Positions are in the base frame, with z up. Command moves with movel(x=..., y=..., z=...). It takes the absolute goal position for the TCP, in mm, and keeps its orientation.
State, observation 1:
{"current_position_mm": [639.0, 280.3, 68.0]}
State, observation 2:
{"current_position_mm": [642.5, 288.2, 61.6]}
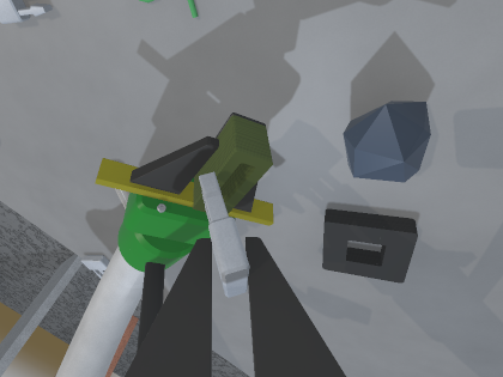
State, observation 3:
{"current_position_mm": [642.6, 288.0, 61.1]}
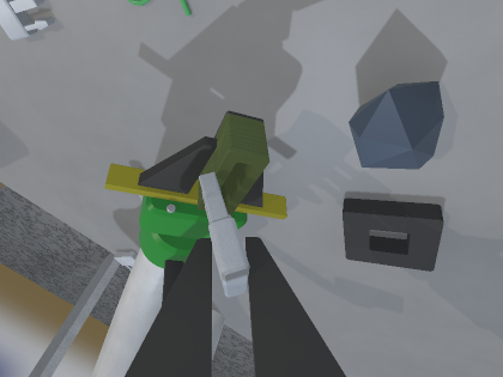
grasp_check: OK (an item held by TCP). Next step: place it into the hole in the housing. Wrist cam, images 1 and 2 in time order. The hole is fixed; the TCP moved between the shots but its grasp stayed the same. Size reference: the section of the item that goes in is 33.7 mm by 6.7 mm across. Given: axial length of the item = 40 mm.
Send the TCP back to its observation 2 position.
movel(x=642.5, y=288.2, z=61.6)
